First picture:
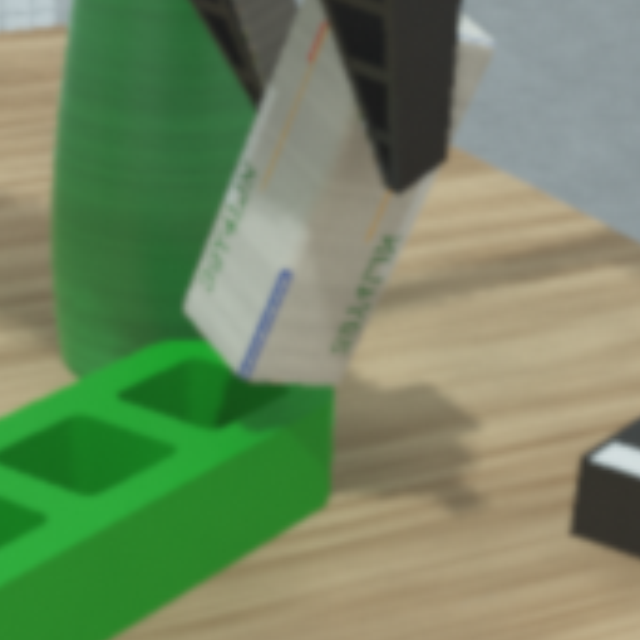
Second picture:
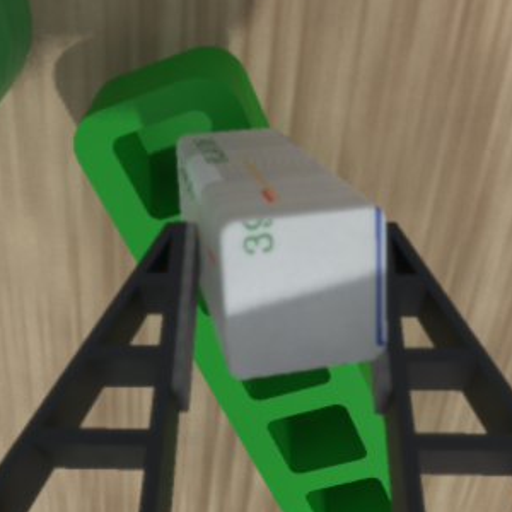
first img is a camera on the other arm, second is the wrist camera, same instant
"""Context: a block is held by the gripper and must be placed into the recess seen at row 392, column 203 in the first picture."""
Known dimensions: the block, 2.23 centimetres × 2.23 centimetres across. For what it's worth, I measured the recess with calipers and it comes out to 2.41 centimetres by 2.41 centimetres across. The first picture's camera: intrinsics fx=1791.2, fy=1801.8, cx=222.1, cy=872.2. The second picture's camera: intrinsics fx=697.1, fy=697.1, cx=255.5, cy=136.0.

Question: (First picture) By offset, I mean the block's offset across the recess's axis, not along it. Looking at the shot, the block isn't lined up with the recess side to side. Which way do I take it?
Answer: Left

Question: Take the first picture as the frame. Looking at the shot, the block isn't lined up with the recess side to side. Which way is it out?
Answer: Right

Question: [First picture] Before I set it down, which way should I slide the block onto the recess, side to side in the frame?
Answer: Left

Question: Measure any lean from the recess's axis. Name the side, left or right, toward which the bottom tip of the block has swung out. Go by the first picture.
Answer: left

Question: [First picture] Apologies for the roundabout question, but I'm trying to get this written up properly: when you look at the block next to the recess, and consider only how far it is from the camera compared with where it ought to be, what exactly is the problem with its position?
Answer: It's too close to the camera

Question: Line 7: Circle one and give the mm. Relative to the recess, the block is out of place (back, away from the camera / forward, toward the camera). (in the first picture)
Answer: Forward, toward the camera, 9.6 mm

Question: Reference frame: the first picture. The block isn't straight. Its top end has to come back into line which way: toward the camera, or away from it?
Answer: away

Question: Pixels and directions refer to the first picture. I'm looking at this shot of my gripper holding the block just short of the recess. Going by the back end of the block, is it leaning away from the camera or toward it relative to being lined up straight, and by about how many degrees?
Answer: Toward the camera, 4°

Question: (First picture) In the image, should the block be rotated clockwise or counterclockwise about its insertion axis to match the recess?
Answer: counterclockwise

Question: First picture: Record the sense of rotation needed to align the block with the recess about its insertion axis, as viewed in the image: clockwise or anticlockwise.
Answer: anticlockwise
